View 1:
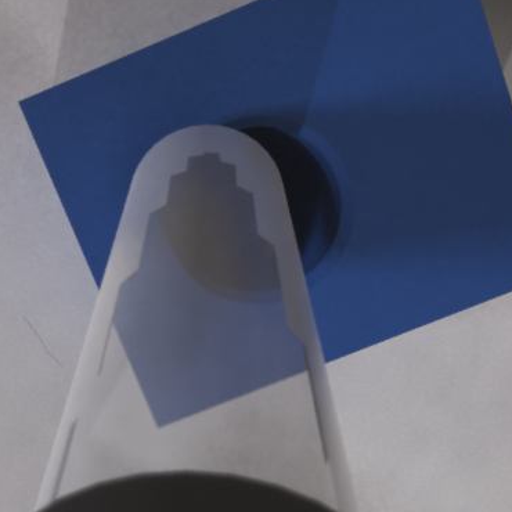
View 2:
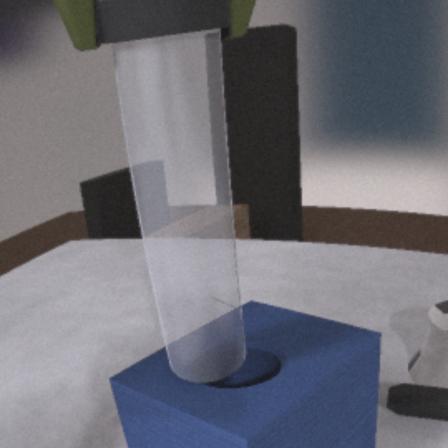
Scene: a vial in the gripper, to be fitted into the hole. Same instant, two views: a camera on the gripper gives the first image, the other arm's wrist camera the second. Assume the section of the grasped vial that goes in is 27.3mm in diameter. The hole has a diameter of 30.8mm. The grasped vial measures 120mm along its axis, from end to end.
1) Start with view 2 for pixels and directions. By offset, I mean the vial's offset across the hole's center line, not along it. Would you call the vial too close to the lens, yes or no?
Yes
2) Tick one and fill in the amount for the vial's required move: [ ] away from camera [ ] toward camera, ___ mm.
Away from camera, 1.1 mm
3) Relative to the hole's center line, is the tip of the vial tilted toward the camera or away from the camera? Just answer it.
away
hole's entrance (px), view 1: (260, 212)
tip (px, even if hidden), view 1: (206, 199)
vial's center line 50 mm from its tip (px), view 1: (202, 316)
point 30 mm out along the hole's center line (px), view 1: (288, 237)
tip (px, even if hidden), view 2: (208, 358)
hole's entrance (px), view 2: (238, 363)
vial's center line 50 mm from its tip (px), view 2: (188, 230)
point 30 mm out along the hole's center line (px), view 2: (230, 284)
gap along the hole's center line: 4.1 mm
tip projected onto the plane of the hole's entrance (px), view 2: (209, 368)
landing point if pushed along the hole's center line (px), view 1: (204, 196)
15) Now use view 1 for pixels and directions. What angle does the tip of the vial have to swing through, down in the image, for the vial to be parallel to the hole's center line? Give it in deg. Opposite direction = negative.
+10.8
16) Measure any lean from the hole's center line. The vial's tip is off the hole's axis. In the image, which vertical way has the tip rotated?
Up
